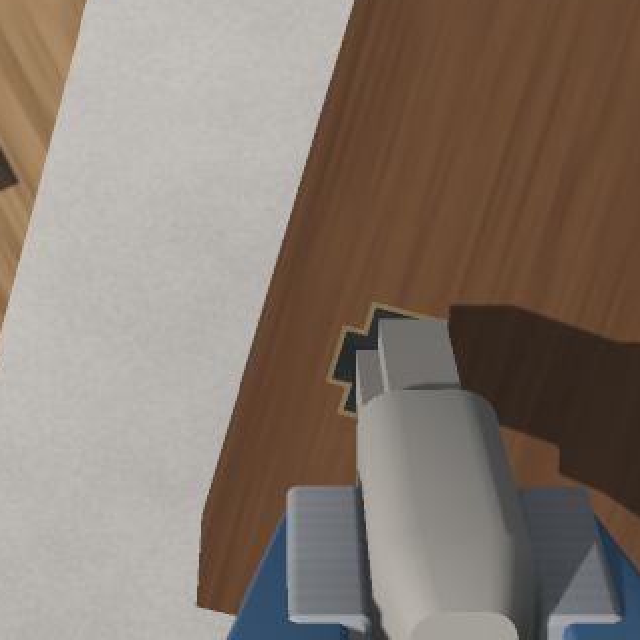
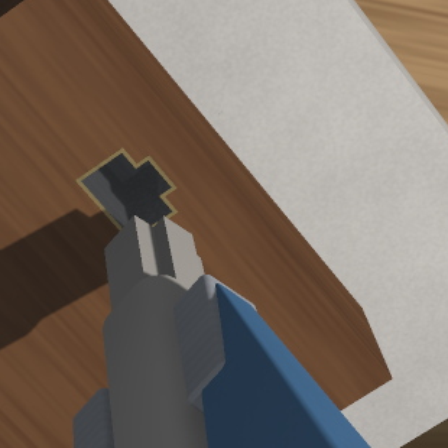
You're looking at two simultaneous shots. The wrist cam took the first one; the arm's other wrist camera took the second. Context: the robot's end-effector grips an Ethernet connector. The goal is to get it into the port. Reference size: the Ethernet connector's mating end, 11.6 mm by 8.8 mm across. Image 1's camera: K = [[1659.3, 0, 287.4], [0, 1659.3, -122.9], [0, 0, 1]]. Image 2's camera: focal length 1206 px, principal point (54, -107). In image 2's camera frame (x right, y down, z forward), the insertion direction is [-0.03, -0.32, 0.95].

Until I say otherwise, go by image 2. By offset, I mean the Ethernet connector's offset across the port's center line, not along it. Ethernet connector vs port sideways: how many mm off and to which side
2.2 mm, right
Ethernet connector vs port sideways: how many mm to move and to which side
2.2 mm, left
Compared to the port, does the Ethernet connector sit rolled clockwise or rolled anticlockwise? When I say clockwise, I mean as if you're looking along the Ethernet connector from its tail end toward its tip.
Anticlockwise
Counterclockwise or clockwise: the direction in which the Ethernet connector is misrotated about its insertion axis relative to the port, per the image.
counterclockwise
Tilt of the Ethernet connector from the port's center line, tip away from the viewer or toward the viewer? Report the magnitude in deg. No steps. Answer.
0°
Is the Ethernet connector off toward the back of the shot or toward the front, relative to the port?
Toward the back
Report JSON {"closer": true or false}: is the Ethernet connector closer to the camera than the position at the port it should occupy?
{"closer": false}
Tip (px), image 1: (410, 371)
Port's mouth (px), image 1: (392, 367)
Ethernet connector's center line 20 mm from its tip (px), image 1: (431, 487)
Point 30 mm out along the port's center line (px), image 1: (418, 542)
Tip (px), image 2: (152, 252)
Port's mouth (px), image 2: (127, 196)
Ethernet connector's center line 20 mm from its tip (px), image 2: (170, 351)
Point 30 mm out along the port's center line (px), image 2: (149, 335)
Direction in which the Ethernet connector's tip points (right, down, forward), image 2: [-0.03, -0.32, 0.95]
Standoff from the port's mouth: 8.4 mm
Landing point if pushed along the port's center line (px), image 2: (145, 216)
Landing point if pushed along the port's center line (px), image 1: (403, 329)
